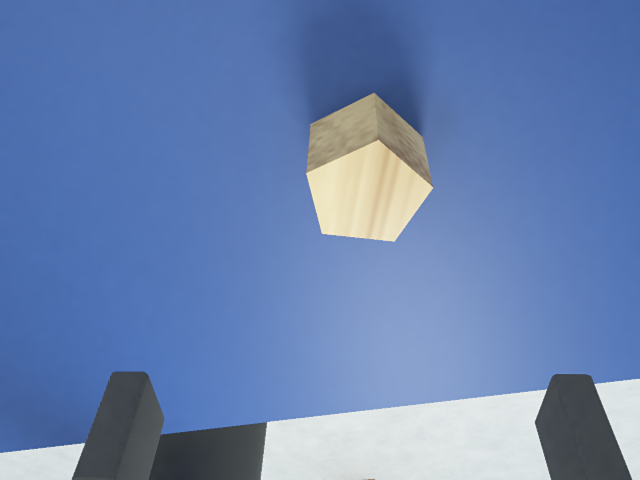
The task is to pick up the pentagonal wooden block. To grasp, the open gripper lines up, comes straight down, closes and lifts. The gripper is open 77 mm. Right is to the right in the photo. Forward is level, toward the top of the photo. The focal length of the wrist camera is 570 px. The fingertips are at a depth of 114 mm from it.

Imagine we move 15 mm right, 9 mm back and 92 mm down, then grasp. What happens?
It's held firmly, and lifts cleanly.

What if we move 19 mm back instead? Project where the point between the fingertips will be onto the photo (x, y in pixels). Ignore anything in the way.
(344, 448)
